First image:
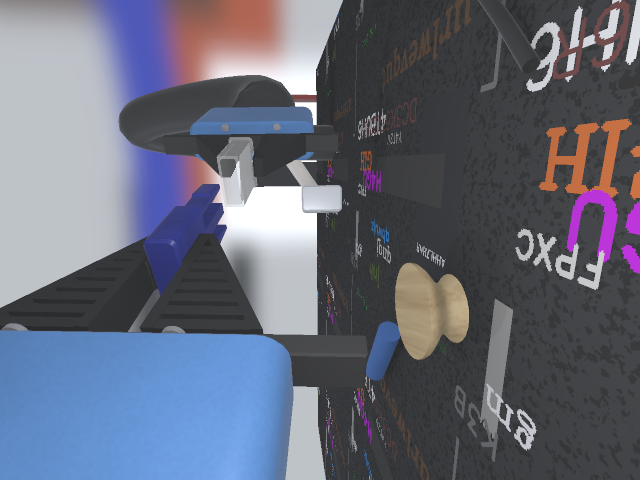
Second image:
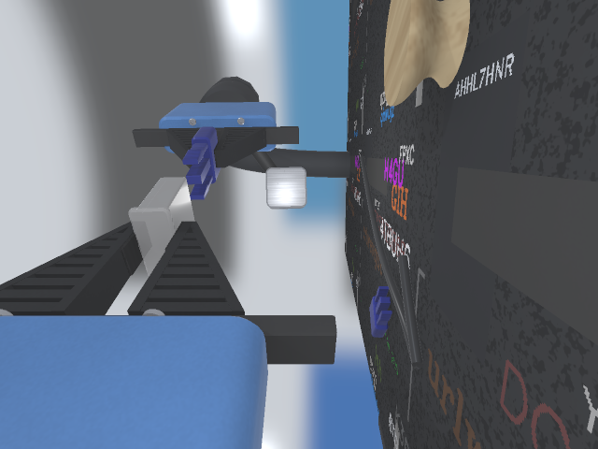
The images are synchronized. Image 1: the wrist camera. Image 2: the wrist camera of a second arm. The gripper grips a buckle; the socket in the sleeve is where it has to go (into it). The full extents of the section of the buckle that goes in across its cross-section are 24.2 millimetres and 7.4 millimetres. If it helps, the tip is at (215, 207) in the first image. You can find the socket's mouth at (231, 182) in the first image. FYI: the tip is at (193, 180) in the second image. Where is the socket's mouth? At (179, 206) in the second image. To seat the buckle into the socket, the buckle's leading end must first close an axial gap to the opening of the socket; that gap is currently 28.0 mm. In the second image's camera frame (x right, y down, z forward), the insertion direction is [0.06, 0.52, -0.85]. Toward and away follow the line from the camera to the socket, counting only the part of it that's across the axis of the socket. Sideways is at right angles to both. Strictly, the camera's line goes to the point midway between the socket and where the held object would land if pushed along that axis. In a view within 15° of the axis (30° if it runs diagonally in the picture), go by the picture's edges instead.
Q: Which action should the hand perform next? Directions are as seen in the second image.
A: It's lined up and straight, so push it straight in.
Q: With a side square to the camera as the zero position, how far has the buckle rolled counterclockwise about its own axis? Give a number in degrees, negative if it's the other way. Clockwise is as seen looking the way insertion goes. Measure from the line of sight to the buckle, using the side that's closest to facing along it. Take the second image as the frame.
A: -34
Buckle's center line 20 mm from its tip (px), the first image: (200, 230)
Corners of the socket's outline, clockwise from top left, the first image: (219, 158), (235, 158), (241, 204), (227, 204)
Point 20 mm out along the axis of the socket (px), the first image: (220, 199)
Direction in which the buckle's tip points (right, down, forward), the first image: [0.03, -0.53, 0.85]
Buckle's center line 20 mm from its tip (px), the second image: (201, 165)
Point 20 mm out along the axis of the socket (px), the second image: (190, 187)
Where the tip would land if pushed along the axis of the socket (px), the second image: (179, 206)
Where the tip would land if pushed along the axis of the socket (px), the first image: (231, 182)
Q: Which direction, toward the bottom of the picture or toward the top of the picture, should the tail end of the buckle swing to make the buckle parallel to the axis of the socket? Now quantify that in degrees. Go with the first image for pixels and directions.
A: 0°
